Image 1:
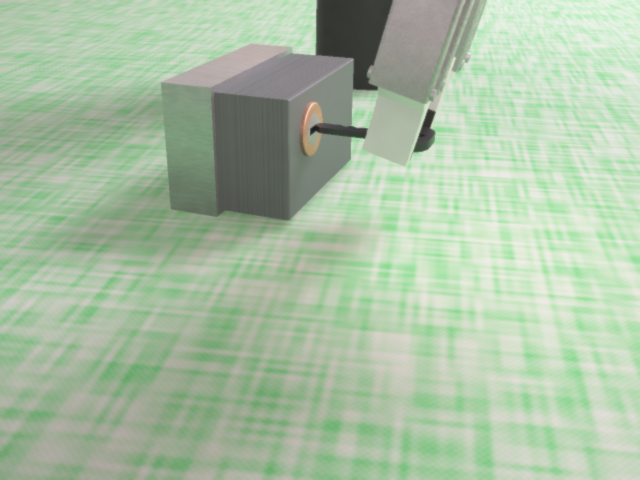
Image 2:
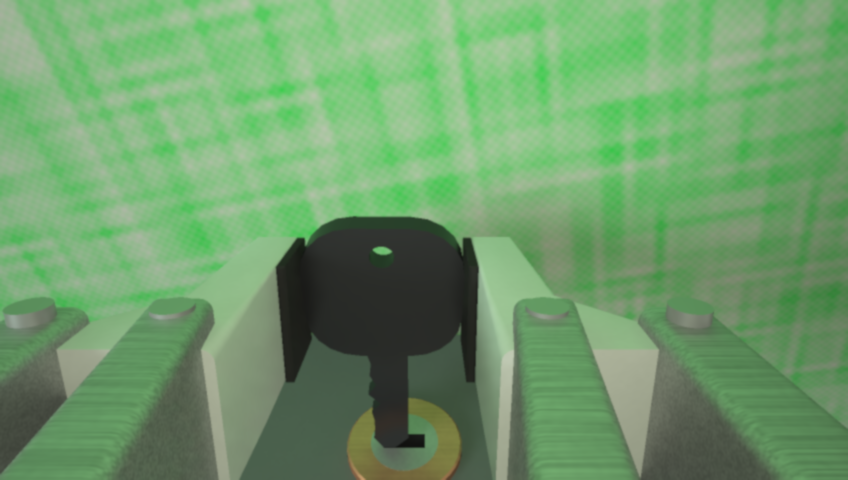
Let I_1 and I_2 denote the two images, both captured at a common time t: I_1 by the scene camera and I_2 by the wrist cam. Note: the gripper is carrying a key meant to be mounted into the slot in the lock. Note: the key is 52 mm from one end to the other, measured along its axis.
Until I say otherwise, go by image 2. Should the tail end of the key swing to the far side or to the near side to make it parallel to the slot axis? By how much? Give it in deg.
0 deg
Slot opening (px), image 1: [313, 129]
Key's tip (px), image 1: [316, 127]
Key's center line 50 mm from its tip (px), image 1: [426, 140]
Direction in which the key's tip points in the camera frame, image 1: [-0.94, -0.16, 0.32]
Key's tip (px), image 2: [389, 441]
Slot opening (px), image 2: [404, 440]
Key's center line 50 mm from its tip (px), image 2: [381, 235]
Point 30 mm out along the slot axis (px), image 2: [401, 331]
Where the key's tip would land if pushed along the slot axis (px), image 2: [389, 442]
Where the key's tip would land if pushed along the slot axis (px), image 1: [315, 127]
